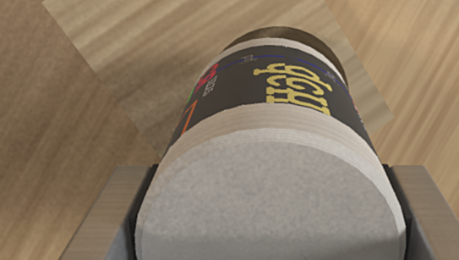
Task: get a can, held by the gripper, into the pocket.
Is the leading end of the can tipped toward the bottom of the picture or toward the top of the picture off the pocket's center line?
up
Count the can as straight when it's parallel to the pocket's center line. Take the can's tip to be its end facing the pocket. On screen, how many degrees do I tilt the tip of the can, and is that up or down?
11°, down
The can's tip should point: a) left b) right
a
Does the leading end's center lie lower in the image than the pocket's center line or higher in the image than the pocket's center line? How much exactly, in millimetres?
lower, 1.7 mm
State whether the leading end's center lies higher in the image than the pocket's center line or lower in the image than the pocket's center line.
lower
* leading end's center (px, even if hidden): (270, 113)
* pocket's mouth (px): (277, 101)
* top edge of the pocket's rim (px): (277, 26)
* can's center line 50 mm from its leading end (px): (270, 192)
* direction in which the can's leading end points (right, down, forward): [0.00, -0.31, 0.95]
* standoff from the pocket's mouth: 11.4 mm
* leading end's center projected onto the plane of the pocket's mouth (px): (265, 106)
